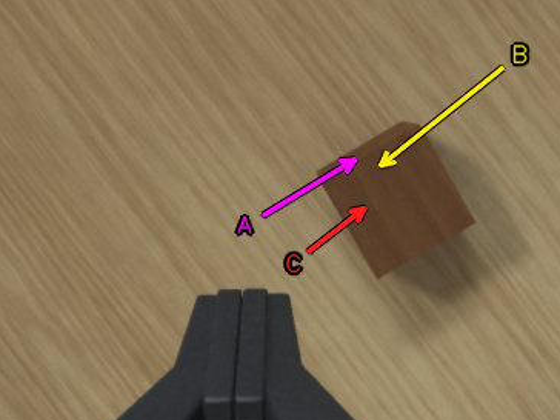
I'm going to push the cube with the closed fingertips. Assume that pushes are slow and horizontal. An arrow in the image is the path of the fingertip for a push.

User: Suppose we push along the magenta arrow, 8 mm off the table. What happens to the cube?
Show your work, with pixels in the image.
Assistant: The push goes from (264, 214) to (354, 160).
In the image, it goes mostly right.
The center of mass is at (390, 195). Projected to the push's height, it's at (386, 191).
The push's line passes above the center of mass.
Pushing right, above the center of mass, turns it clockwise.
Answer: It slides, and turns clockwise by about 20° (seen from above).
